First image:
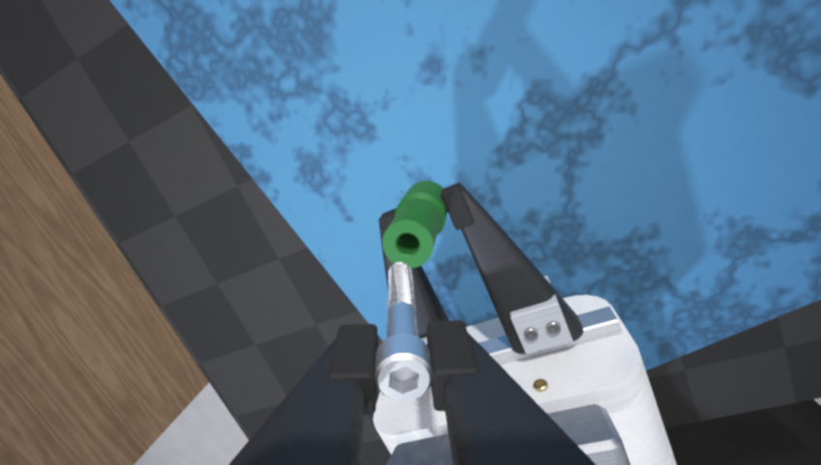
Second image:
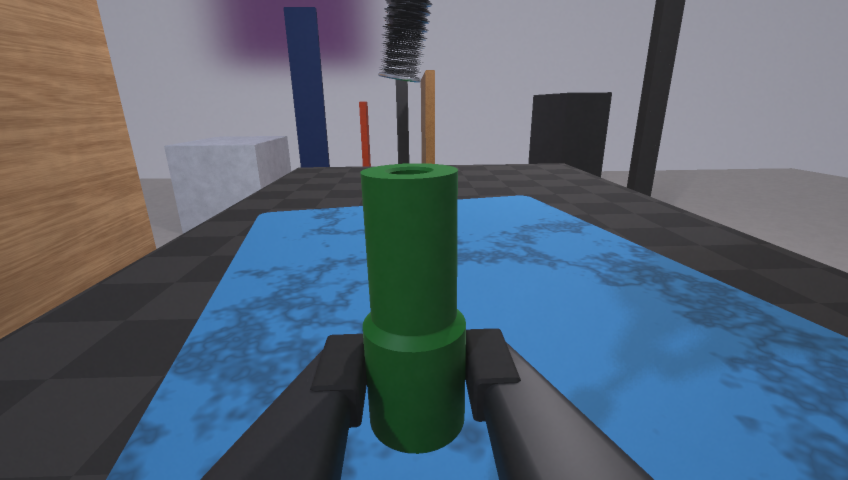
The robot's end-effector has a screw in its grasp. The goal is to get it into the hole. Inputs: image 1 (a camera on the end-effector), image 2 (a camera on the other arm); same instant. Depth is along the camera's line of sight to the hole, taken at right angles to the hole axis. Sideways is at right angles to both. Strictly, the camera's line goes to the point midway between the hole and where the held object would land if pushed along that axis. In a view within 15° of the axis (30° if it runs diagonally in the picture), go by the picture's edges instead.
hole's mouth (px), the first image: (407, 244)
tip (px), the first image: (400, 272)
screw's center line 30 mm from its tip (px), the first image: (402, 347)
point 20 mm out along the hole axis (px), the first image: (393, 276)
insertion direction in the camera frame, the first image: [0.16, -0.33, 0.93]
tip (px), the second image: (399, 79)
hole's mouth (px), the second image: (409, 170)
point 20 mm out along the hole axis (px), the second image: (404, 19)
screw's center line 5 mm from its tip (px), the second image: (404, 37)
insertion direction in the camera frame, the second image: [0.02, 0.95, 0.32]
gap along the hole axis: 12.5 mm
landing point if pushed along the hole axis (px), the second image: (402, 173)
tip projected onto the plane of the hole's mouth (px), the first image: (408, 253)
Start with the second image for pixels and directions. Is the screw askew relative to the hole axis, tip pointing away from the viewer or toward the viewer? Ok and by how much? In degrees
away, 5.2°
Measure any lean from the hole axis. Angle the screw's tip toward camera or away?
toward
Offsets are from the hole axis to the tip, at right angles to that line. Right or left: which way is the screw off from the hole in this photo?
It's off to the left.
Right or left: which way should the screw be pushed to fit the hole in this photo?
It should be pushed to the right.
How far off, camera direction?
2.5 mm too close to the camera.
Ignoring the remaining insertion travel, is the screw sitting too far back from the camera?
No.
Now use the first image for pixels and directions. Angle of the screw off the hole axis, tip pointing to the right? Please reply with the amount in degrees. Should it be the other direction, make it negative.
-10.6
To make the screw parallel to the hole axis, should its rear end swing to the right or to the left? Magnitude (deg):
left, 10.6°
